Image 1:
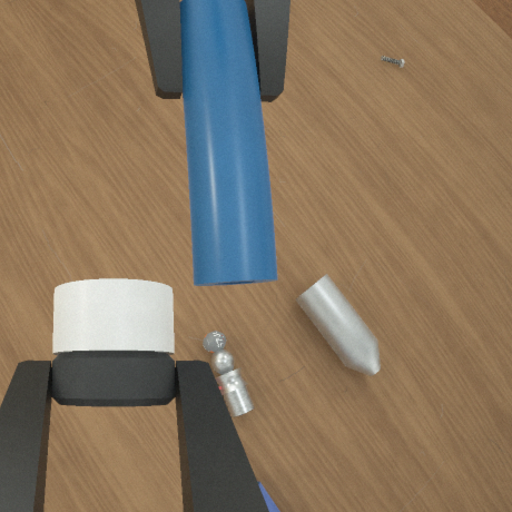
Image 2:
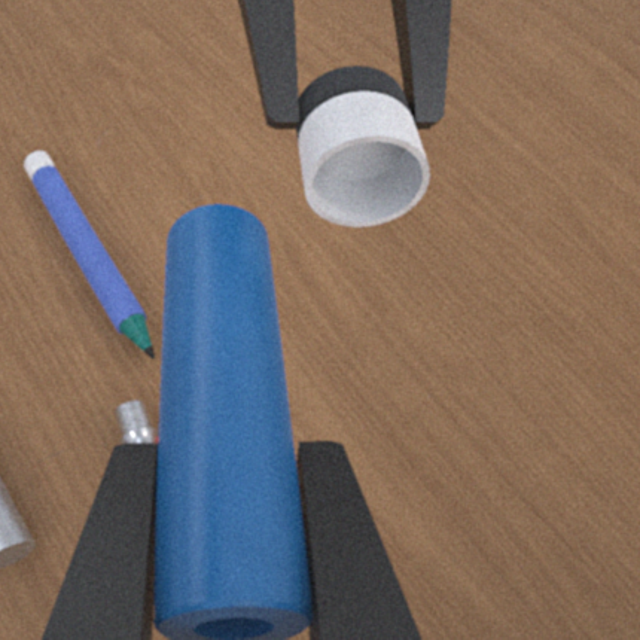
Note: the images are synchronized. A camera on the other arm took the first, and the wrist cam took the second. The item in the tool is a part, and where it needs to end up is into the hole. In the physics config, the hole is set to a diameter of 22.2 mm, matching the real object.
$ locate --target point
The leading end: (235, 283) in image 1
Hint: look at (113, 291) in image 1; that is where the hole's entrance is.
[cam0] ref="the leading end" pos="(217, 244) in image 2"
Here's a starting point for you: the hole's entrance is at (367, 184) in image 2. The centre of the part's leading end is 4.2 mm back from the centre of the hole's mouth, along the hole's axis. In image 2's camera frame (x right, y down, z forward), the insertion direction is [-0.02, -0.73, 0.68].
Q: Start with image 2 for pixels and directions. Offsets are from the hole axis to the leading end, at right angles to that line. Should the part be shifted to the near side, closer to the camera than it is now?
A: Yes
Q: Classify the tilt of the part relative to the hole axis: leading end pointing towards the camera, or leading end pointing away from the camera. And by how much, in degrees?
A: 9° away
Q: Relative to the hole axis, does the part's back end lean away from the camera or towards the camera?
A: towards
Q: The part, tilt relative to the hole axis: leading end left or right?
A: left
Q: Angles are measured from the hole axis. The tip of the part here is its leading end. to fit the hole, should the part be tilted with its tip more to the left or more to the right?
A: right
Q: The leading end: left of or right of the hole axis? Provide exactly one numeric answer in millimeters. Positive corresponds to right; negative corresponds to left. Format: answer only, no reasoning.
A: -31.1
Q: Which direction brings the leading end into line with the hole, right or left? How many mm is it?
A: 31.1 mm right
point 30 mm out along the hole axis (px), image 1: (113, 163)
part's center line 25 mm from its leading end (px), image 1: (229, 183)
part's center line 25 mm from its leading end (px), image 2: (221, 337)
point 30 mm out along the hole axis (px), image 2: (395, 310)
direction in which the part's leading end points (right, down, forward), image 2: [-0.04, -0.61, 0.79]
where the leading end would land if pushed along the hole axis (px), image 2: (217, 229)
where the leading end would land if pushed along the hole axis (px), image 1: (236, 299)
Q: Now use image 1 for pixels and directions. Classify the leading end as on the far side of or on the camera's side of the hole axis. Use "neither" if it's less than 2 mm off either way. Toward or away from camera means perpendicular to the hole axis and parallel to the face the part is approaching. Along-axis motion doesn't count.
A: far side
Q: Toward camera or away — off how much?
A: 16.3 mm away from the camera.
